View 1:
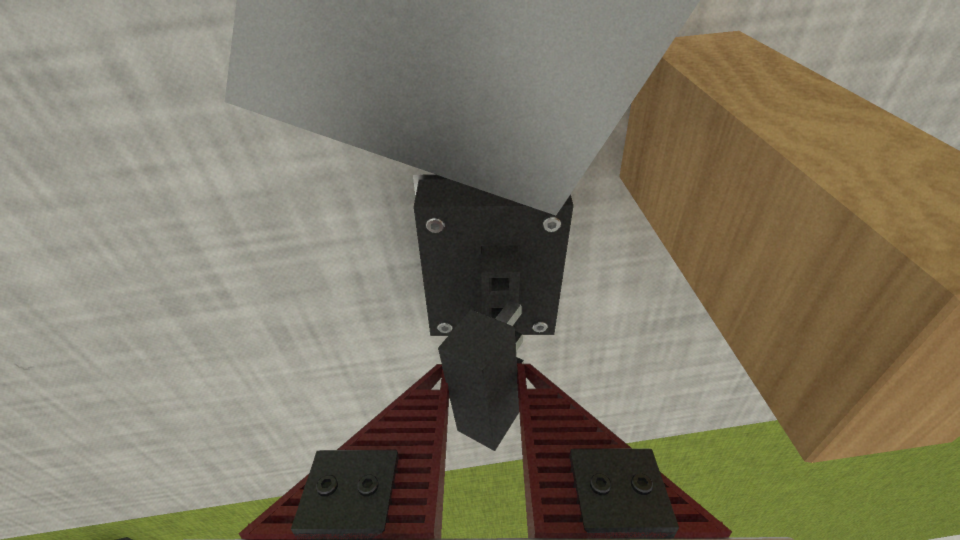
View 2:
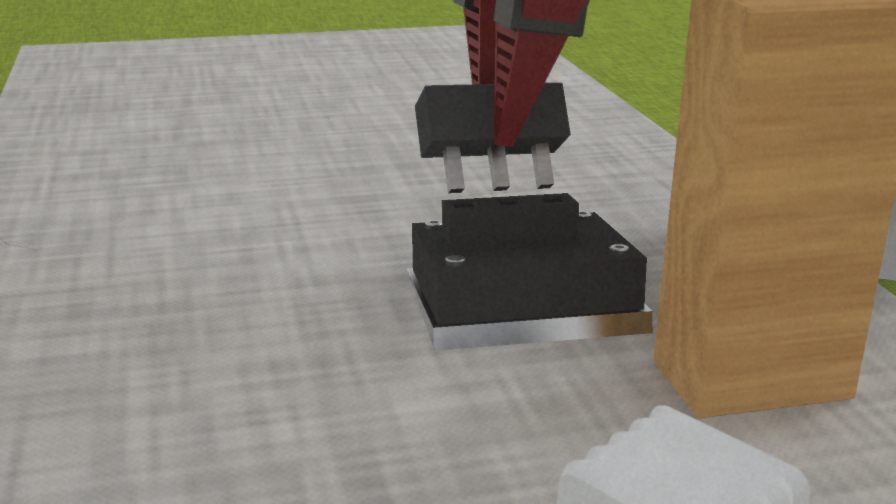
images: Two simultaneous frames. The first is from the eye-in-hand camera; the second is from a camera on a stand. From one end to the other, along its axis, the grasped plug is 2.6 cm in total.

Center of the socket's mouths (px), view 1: (499, 315)
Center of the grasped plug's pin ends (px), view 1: (517, 335)
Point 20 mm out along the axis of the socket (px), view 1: (502, 371)
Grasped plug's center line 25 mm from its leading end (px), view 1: (470, 400)
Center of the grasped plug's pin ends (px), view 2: (501, 188)
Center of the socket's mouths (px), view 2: (509, 201)
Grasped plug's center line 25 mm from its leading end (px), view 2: (488, 98)
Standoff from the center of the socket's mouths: 5.0 mm
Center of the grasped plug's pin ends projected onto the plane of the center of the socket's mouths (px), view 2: (501, 207)
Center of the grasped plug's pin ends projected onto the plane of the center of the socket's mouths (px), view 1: (516, 322)
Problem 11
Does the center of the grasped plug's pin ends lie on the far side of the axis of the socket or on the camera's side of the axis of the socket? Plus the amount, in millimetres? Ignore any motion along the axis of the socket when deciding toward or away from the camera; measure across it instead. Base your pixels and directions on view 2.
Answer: Camera's side, 5.7 mm
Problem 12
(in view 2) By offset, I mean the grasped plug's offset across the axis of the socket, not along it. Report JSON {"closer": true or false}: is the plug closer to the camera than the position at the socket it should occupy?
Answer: {"closer": true}
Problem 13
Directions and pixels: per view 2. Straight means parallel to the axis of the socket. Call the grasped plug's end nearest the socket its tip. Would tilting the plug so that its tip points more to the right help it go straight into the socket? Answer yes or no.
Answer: no
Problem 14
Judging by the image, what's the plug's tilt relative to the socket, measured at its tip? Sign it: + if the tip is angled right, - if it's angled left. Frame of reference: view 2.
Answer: 8.2°
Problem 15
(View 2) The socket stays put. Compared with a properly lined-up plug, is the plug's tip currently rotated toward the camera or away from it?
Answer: The tip is rotated 31.5° toward the camera.
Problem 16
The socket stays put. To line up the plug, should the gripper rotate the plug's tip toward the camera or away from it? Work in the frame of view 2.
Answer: Rotate the tip 31.5° away from the camera.
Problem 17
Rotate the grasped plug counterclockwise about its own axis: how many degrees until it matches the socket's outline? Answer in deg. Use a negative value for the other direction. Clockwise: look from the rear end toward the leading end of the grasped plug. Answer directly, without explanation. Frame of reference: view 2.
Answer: -5.2
